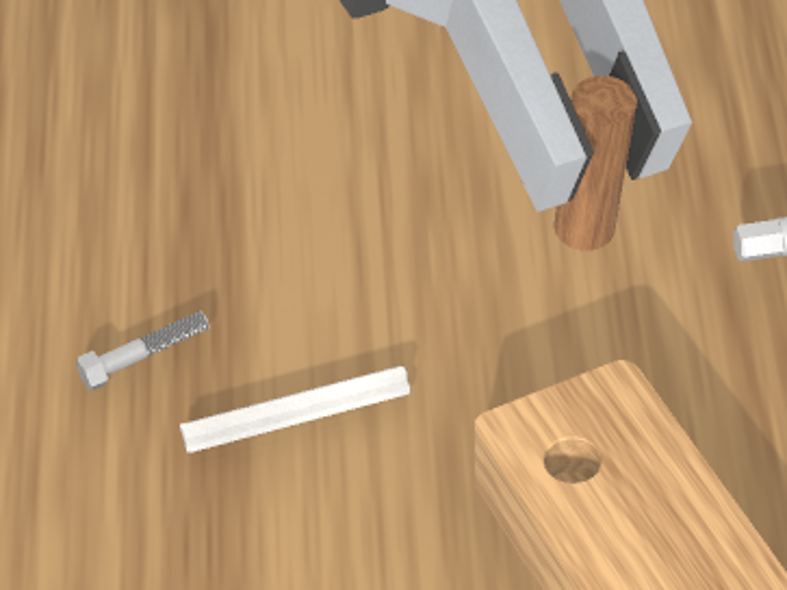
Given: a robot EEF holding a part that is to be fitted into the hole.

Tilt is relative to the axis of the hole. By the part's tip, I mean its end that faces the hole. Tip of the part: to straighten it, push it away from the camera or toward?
Toward

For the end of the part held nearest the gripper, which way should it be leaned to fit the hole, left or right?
left
